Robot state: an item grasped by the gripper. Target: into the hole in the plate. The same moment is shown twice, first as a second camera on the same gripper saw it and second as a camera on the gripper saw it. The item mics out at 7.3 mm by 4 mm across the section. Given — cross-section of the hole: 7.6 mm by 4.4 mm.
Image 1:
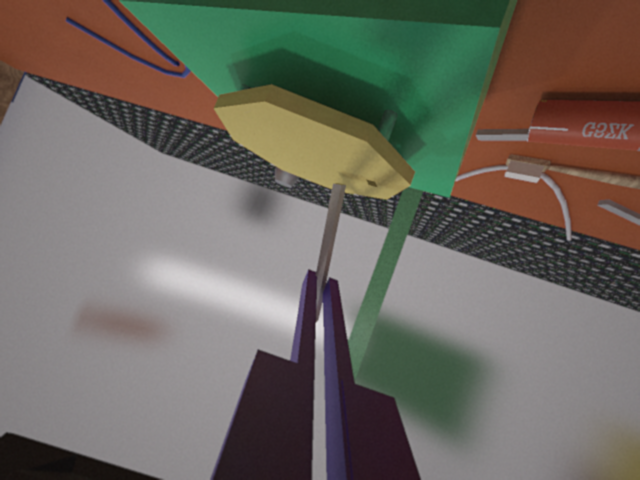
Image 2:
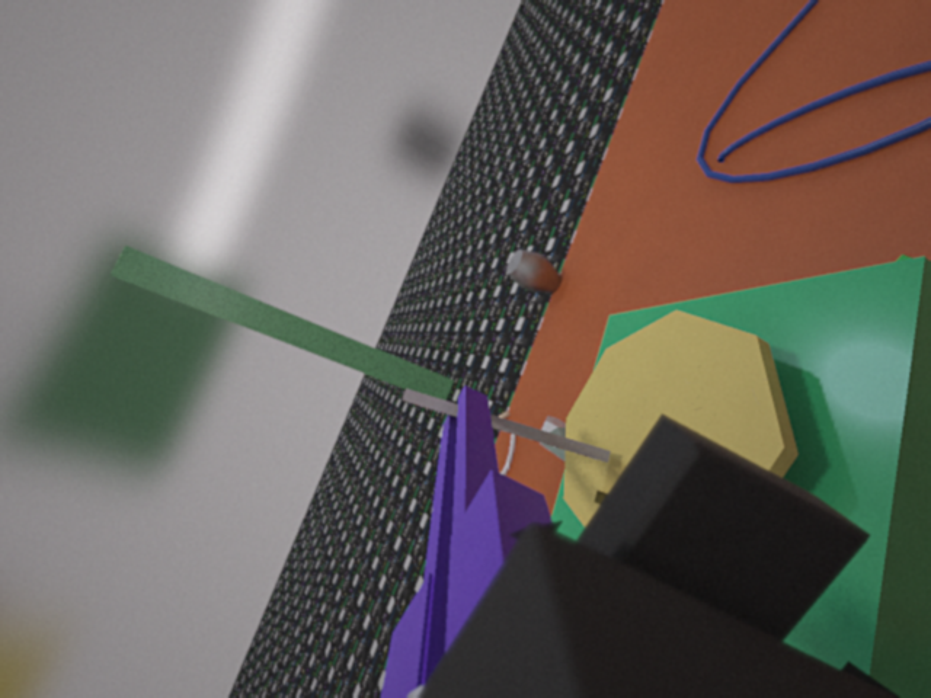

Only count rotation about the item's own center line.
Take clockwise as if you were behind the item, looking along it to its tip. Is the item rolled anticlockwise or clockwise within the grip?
Anticlockwise
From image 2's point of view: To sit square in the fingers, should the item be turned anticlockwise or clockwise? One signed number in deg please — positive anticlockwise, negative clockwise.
-21.7
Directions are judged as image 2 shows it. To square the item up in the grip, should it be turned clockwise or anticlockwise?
Clockwise
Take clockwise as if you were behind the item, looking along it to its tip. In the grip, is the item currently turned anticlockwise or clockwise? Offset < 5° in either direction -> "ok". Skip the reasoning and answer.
Anticlockwise
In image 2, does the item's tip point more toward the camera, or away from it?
Away
